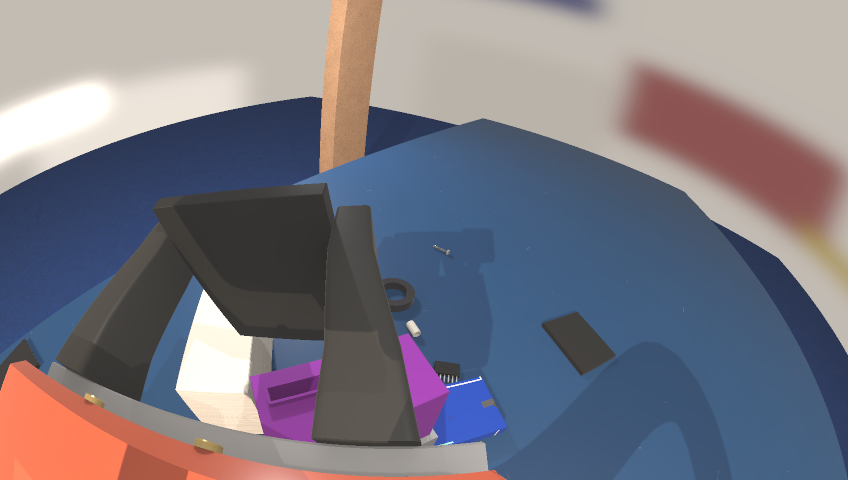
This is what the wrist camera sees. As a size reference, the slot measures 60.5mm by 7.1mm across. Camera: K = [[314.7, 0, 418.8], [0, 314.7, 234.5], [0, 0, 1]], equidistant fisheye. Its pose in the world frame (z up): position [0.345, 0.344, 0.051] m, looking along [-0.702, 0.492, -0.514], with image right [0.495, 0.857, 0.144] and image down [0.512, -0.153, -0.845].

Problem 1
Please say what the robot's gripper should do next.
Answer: Swing the grasped plate's back end 12° to the right and 8° further from the camera, pivoting on its bottom. Roll it 27° anticlockwise, as seen from its back end. Shift the grasped plate 12 mm to the right and 12 mm nearer to the camera. Then slide it straight in.
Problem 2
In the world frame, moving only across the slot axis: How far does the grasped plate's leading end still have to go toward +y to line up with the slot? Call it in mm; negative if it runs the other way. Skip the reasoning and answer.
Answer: 10
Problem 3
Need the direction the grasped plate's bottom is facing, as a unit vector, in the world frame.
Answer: [-0.10, 0.23, -0.97]
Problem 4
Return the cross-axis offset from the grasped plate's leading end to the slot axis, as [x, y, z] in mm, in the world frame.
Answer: [14.3, 9.5, 0.0]
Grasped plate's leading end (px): (298, 334)
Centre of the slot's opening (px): (332, 378)
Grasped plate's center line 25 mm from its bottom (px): (278, 301)
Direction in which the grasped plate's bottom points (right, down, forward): [0.01, 0.73, 0.68]
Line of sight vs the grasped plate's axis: 35°
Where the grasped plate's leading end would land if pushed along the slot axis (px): (303, 359)
